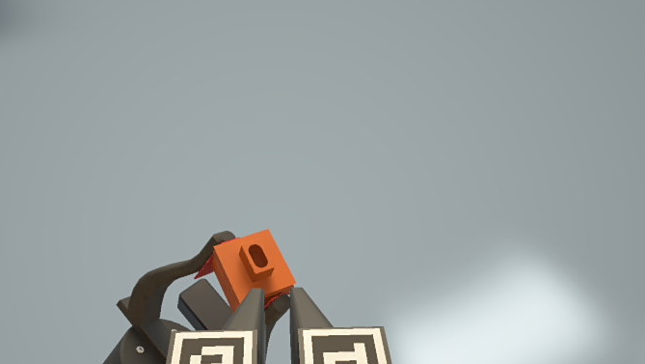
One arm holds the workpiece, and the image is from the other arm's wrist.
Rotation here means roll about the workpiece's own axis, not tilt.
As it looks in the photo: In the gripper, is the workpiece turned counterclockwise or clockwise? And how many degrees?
clockwise, 16°
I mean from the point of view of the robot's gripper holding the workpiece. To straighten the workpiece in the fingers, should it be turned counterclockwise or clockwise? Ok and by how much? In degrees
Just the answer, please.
clockwise, 16°
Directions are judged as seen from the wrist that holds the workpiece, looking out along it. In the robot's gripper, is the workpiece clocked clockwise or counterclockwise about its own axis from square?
counterclockwise
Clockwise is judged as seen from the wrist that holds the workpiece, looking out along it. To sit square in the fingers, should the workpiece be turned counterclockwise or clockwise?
clockwise
